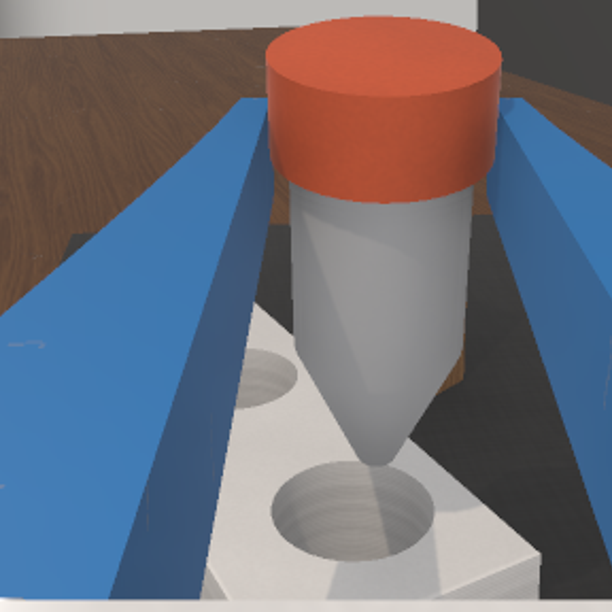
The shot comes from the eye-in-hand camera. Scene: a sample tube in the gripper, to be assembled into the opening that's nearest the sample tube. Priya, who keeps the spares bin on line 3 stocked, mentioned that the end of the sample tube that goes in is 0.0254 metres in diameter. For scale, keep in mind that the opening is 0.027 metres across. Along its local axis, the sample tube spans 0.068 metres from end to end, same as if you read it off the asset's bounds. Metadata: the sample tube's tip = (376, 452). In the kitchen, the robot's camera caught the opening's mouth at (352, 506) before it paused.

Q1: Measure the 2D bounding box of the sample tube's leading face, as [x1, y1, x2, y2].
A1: [356, 438, 395, 466]
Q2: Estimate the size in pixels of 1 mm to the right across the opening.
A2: 6.1
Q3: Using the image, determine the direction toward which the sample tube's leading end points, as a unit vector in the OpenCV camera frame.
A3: [0.00, 0.90, 0.43]
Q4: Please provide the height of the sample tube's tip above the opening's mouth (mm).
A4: 11.1 mm
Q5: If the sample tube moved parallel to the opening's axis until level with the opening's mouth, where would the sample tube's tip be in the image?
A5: (375, 512)
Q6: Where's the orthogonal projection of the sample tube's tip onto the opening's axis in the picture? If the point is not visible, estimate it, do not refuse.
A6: (352, 447)
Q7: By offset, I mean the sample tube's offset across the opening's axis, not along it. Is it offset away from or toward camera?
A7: Toward
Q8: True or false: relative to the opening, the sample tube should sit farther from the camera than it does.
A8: True
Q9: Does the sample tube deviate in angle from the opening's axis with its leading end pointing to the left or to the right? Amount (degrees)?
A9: 0 deg
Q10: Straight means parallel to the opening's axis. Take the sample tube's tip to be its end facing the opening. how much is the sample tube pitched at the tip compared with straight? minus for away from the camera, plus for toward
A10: -11°
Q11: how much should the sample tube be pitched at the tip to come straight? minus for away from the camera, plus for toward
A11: +11°
